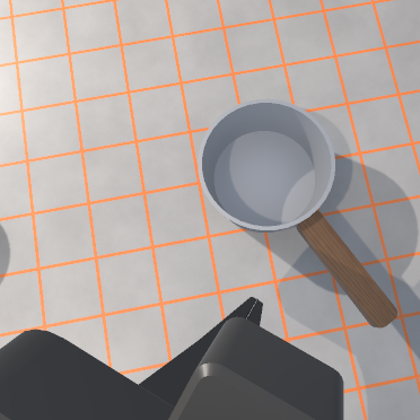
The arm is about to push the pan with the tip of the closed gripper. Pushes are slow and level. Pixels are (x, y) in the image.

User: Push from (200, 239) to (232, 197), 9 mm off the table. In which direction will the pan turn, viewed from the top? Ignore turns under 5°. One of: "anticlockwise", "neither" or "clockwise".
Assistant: clockwise
